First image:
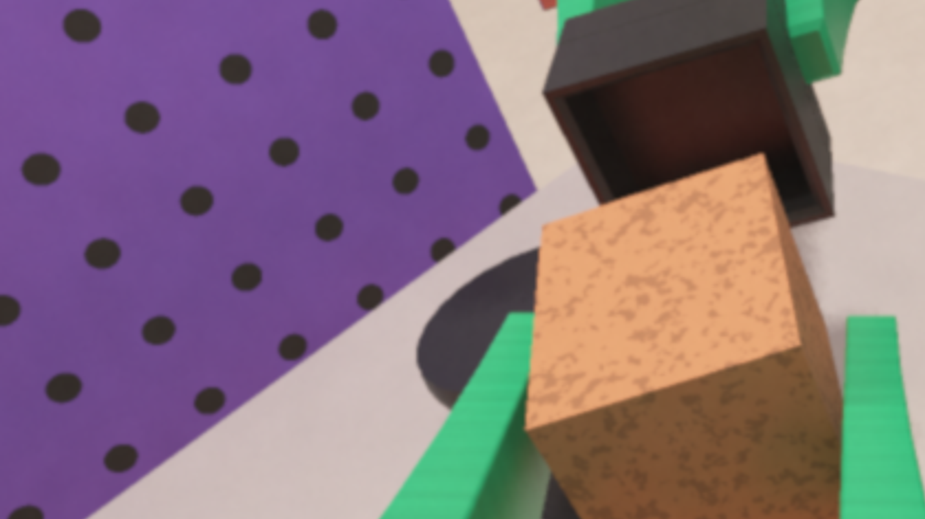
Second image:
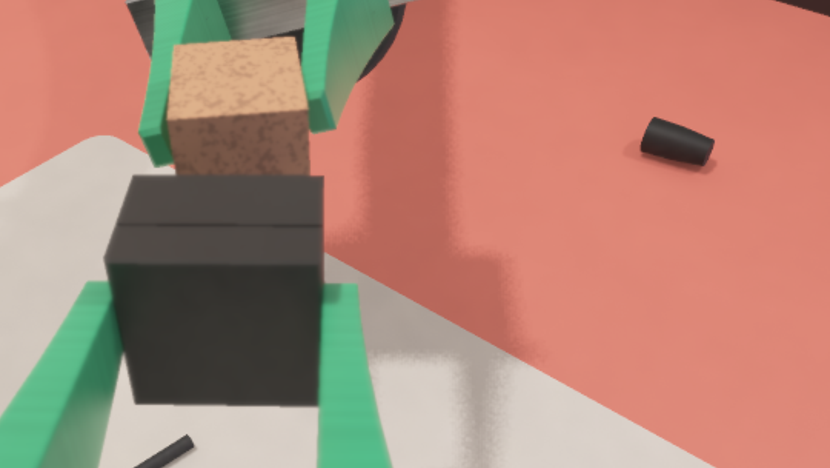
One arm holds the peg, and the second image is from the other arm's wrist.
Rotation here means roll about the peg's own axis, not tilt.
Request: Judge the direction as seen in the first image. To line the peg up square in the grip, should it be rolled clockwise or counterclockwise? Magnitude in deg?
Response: clockwise, 15°

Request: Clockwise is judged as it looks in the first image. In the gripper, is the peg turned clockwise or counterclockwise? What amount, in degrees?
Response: counterclockwise, 15°
